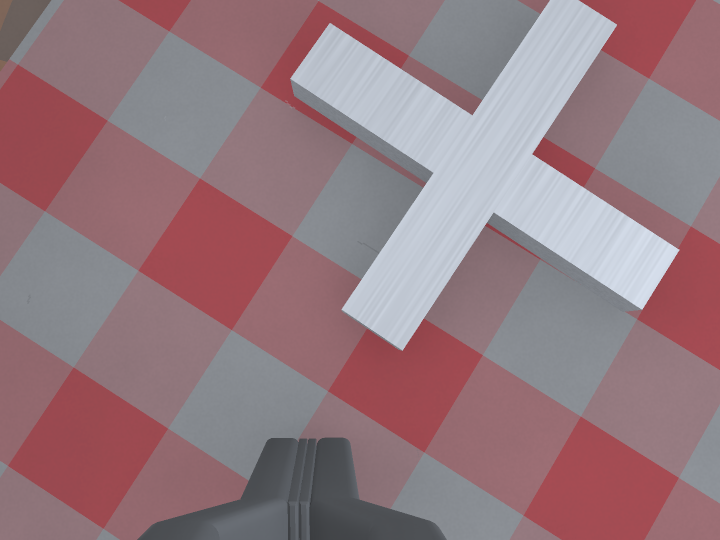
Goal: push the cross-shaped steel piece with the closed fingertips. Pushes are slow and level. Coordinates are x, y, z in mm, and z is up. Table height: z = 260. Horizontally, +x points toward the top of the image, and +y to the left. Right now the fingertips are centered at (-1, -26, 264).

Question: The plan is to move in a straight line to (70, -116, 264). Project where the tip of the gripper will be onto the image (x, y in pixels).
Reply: (674, 186)

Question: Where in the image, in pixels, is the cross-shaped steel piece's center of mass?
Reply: (478, 169)

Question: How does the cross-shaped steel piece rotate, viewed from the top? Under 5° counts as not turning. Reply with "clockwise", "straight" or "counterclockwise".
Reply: counterclockwise
